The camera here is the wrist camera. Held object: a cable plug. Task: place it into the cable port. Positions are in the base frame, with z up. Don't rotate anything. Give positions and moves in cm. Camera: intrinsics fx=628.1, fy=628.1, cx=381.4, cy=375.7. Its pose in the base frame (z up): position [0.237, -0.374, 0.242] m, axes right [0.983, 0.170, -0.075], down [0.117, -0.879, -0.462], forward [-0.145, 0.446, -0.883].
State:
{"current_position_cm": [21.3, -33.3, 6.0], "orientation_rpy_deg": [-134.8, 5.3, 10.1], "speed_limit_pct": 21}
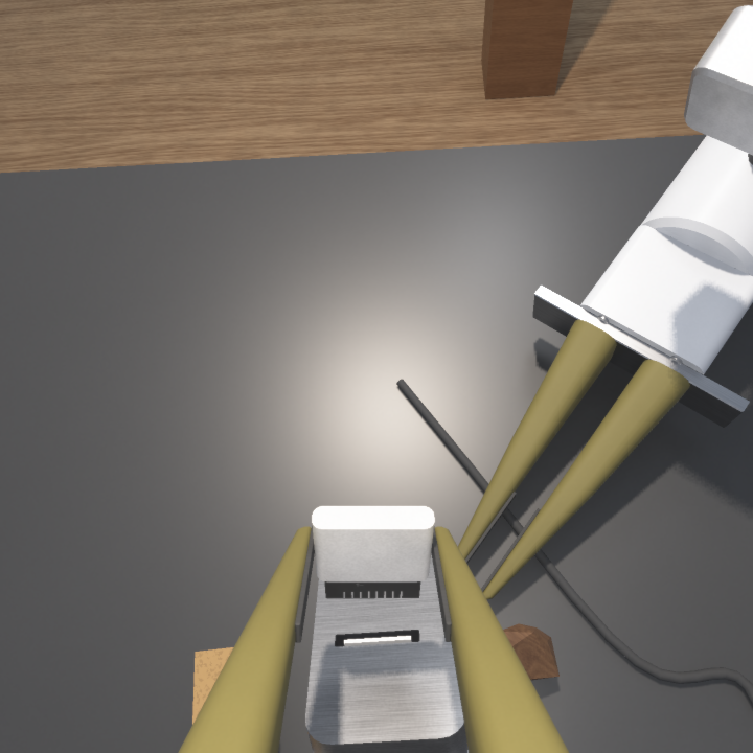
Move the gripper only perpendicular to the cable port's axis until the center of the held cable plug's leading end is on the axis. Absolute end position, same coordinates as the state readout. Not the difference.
[21.1, -32.9, 5.7]
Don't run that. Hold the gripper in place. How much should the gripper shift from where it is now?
[0.0, 0.0, 0.0]
